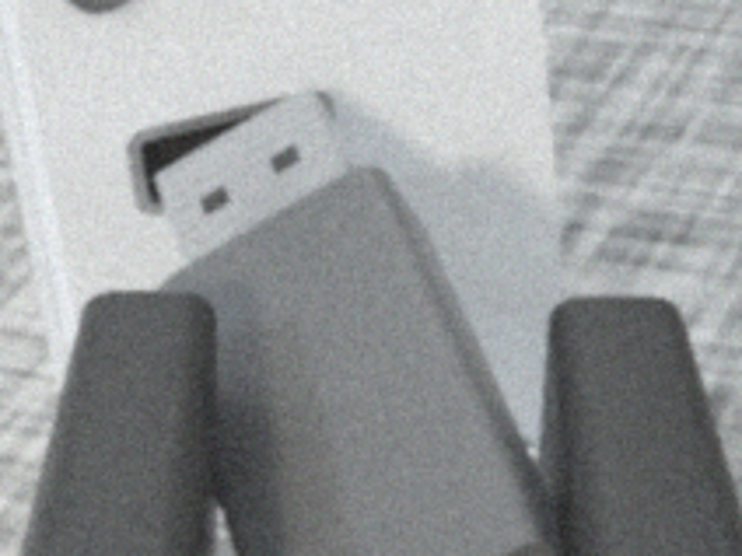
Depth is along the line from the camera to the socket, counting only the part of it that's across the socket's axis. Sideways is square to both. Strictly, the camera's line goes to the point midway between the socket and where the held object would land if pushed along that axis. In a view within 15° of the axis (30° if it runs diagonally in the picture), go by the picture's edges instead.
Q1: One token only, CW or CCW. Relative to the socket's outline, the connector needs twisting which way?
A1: CW

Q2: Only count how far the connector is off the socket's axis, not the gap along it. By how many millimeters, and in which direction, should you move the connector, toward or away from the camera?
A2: 1 mm away from the camera

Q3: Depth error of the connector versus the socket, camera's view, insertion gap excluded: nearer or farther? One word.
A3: nearer

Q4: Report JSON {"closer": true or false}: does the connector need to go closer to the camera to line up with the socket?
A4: {"closer": false}

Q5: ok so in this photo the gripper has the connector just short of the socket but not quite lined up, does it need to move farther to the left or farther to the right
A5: farther to the left

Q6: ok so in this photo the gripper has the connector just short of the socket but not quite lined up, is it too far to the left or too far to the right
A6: too far to the right

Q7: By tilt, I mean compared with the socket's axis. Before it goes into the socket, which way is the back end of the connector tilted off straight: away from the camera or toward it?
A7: The back end is tilted 8° away from the camera.

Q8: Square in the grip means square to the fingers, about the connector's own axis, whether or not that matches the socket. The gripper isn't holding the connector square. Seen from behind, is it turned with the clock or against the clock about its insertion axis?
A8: It's turned against the clock.

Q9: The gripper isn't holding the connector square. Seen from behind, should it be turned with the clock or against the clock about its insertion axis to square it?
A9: It should be turned with the clock.

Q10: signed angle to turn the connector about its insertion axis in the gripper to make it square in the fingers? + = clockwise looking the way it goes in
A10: +28°
